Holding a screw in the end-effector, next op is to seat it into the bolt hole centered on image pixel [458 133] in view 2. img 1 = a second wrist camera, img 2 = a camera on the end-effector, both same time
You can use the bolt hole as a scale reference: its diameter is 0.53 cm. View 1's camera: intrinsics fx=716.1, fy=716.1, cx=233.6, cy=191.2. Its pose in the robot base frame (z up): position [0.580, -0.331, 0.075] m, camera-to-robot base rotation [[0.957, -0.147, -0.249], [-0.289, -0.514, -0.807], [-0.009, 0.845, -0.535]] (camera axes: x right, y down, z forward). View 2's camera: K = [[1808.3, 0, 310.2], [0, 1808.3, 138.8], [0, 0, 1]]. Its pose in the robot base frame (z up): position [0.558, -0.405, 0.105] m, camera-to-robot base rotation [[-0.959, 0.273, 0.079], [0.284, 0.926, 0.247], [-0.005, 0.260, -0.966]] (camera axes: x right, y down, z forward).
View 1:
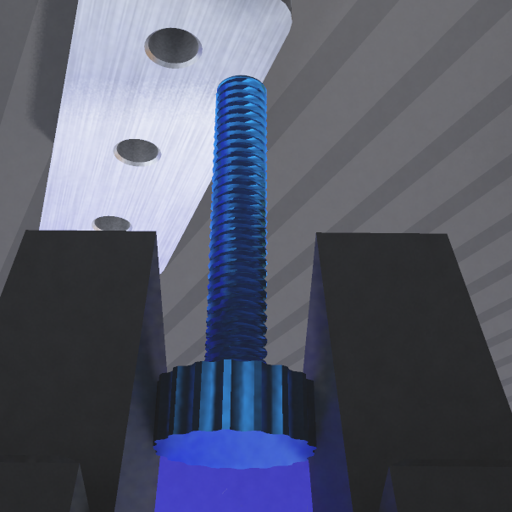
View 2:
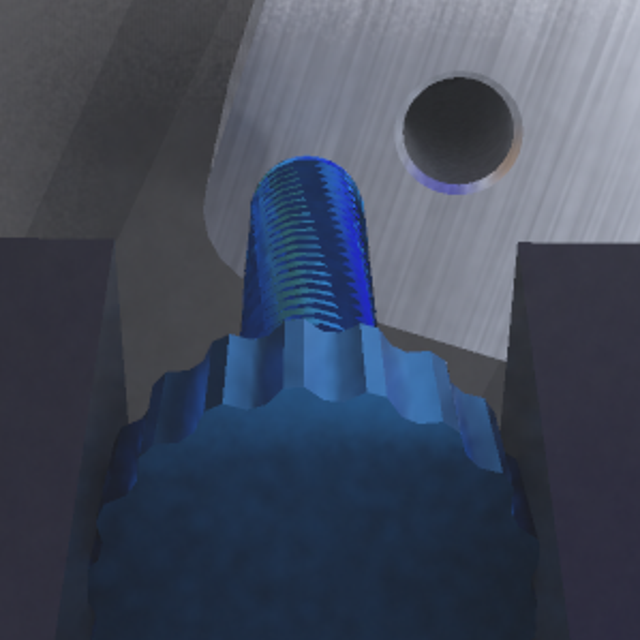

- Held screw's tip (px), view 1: (241, 90)
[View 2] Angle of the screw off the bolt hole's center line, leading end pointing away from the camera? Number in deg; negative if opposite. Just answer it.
0
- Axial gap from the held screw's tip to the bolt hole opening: 6.9 mm
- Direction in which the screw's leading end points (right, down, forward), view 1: [0.02, -0.84, 0.54]
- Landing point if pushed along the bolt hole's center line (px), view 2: (308, 164)
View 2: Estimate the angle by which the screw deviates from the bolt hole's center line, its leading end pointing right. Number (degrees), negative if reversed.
-1
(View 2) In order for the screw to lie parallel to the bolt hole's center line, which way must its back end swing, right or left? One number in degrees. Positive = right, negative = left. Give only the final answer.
-1
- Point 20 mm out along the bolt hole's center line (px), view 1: (161, 213)
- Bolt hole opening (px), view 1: (173, 48)
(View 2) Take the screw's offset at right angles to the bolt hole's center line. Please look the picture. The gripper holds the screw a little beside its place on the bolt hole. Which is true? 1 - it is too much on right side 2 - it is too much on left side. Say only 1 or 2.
2
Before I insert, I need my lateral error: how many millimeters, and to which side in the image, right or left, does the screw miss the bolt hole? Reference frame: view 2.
7.3 mm, left
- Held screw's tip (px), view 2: (307, 207)
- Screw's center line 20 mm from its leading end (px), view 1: (237, 276)
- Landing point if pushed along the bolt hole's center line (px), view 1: (241, 38)
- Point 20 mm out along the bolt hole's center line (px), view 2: (499, 273)
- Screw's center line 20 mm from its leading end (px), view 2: (310, 388)
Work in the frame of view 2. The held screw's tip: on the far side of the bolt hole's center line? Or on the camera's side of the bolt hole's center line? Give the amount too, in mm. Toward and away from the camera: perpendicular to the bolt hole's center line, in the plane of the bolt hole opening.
0.6 mm to the far side
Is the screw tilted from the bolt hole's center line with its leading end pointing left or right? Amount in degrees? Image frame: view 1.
1° right
